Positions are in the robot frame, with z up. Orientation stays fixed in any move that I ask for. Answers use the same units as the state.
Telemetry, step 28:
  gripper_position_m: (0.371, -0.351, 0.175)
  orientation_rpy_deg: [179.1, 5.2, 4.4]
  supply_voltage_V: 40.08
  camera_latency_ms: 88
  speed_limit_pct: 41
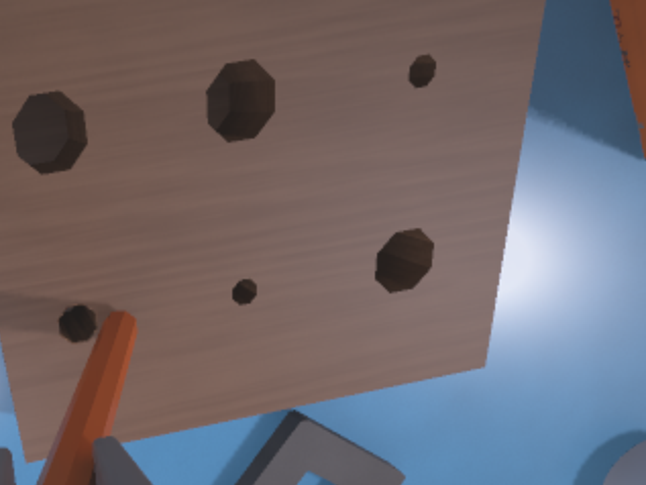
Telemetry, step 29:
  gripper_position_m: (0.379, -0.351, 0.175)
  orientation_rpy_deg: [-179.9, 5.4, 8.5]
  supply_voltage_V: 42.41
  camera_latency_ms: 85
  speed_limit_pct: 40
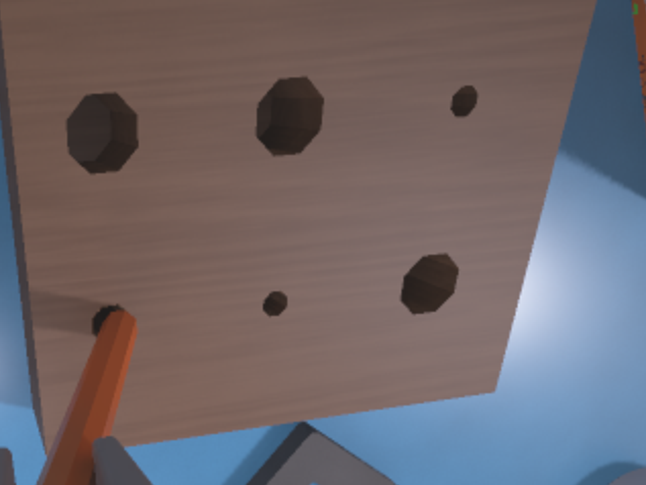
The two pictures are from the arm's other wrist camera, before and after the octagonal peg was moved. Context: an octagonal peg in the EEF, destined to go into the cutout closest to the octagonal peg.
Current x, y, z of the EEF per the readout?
(0.379, -0.351, 0.175)
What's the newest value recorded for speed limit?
40%
